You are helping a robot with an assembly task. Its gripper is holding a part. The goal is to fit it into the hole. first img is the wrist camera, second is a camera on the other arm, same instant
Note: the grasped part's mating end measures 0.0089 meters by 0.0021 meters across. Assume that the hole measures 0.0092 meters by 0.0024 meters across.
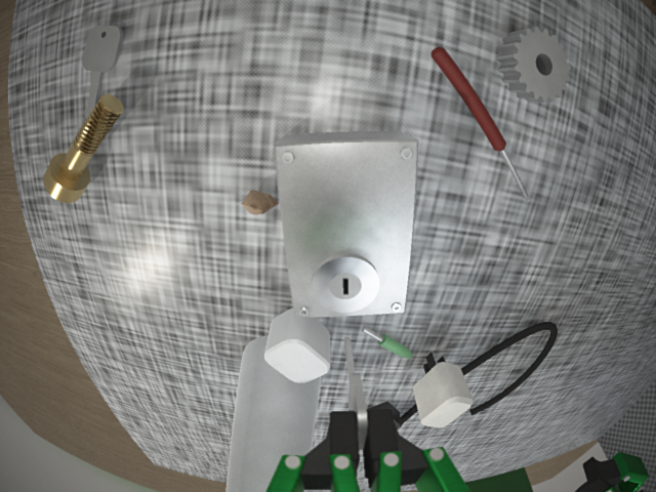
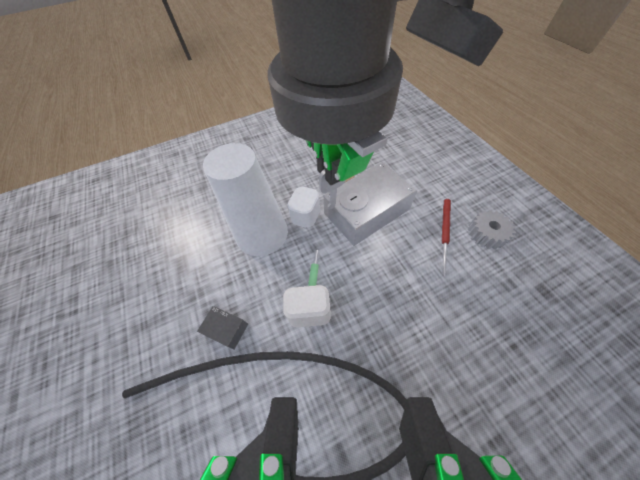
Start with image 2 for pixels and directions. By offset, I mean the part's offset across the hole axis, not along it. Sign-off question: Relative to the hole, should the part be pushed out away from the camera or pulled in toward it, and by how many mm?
Out away from the camera, 18.5 mm

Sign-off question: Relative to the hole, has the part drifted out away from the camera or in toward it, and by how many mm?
In toward the camera, 18.5 mm

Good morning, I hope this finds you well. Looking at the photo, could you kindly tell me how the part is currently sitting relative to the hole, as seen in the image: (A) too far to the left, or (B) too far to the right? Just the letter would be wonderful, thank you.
A

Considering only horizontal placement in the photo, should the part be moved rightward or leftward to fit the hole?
It should be moved rightward.

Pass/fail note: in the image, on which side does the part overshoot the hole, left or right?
Left

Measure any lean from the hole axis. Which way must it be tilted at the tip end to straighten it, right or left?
right

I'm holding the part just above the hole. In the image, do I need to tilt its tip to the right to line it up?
Yes
